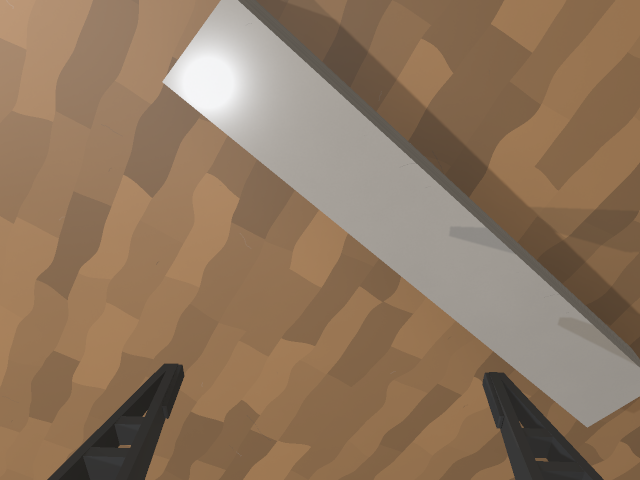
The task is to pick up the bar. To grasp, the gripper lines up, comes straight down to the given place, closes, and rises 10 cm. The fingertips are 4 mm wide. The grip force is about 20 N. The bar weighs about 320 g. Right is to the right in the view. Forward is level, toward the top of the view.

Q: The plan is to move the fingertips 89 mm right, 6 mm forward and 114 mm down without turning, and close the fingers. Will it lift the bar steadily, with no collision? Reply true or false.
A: false

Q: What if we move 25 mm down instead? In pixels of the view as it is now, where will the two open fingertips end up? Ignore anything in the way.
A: (204, 314) and (463, 320)

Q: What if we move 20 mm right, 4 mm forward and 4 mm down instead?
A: (260, 348) and (558, 356)

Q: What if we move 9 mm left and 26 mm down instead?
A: (175, 310) and (432, 317)
